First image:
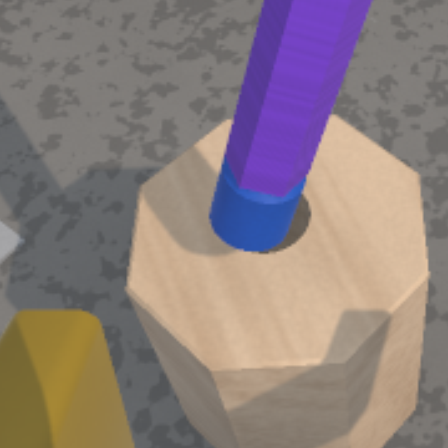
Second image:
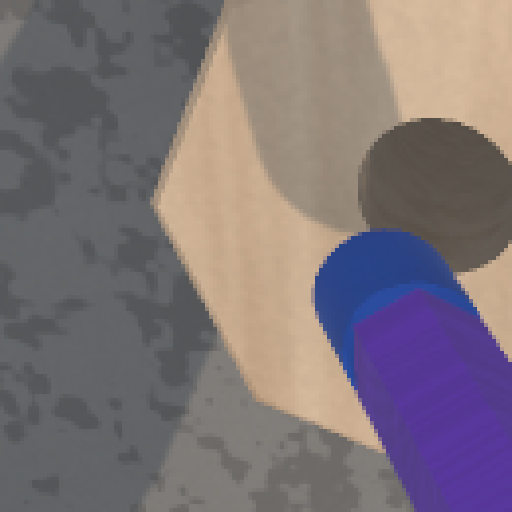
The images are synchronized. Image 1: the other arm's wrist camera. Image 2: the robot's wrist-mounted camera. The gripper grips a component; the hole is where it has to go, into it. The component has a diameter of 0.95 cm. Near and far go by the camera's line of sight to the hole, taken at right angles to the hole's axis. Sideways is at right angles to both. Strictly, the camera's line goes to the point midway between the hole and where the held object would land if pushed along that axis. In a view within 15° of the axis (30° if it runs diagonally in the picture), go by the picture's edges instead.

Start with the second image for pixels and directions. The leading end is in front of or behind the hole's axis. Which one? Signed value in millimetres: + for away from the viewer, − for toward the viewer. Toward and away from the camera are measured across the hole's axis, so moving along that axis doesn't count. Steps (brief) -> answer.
The second image: leading end at [382, 290], hole at [440, 197]
The first image: leading end at [248, 223], hole at [267, 215]
Let g be the gap along the axis, d the offset away from the second image's camera, and s the offset to the right in the second image
s ≈ -2.2 mm
In the second image it looks 7.2 mm out along the axis: 0.33 g + 0.94 d + 0.02 s = 7.2
In the first image it looks -0.5 mm out along the axis: 0.54 g - 0.84 d - 0.03 s = -0.5
Solving: g = 7.1 mm, d = 5.2 mm
Final answer: +5.2
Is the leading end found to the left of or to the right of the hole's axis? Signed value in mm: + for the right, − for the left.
-2.2
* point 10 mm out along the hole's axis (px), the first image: [259, 171]
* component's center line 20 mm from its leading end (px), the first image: [283, 109]
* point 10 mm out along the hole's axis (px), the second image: [429, 246]
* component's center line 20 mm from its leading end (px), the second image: [454, 416]
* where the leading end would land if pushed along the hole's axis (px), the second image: [391, 255]
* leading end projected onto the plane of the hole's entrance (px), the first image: [254, 253]
